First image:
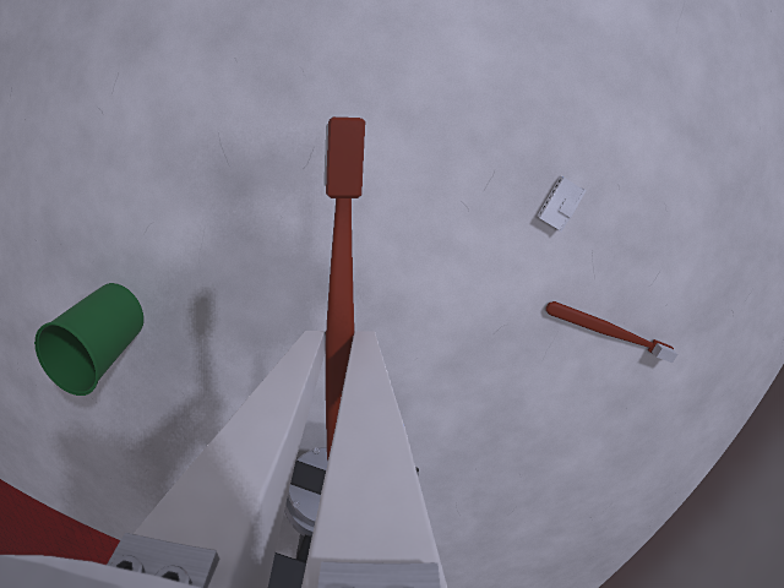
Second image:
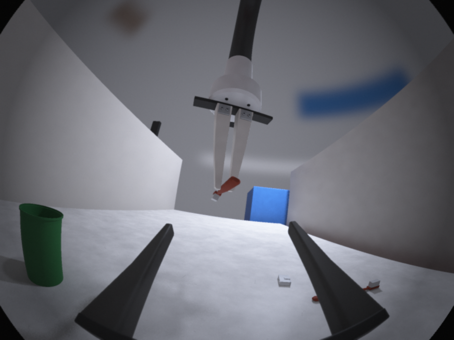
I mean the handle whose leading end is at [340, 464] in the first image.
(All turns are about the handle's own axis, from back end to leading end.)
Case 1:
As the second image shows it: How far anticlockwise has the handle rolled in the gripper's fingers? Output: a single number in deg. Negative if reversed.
-19.3
